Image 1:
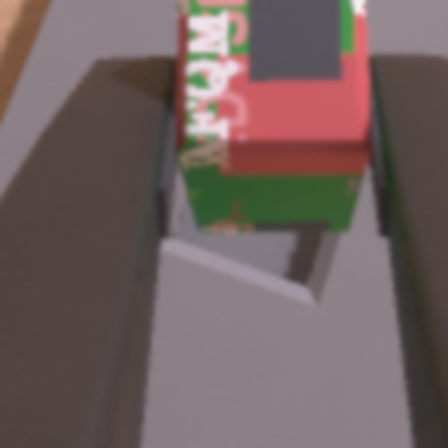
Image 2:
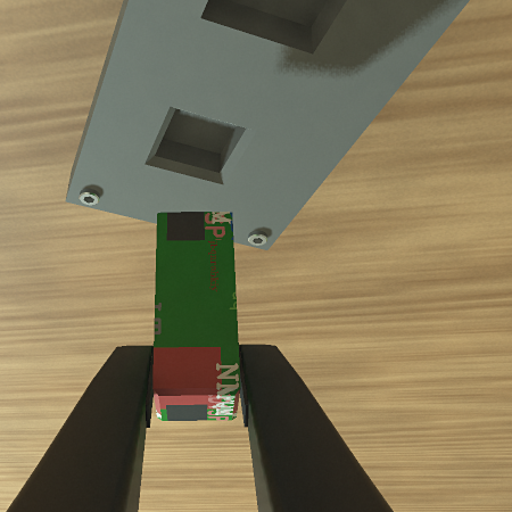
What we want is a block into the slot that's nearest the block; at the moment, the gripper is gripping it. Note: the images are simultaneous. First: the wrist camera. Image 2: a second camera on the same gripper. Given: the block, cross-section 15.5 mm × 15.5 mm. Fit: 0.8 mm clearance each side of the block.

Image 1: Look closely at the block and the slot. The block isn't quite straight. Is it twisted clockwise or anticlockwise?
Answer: anticlockwise
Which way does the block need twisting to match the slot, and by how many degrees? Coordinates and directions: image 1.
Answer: Clockwise, 20°
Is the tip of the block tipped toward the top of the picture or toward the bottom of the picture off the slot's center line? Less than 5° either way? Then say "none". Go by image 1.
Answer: none
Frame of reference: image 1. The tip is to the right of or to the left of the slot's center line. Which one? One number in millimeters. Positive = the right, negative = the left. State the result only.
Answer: -0.2
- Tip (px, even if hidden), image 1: (272, 159)
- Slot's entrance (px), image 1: (263, 192)
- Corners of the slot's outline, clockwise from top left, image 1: (220, 102), (352, 149), (308, 286), (171, 236)
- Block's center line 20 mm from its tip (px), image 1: (272, 114)
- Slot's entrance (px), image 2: (198, 148)
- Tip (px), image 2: (194, 230)
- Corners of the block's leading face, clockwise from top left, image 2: (162, 212), (227, 211), (225, 246), (164, 247)
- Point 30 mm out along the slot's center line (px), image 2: (192, 253)
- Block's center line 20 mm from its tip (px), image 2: (195, 312)
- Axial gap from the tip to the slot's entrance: 24.1 mm
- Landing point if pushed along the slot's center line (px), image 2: (199, 146)
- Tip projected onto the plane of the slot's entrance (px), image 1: (261, 196)
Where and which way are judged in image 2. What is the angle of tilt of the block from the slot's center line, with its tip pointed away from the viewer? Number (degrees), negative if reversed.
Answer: -1
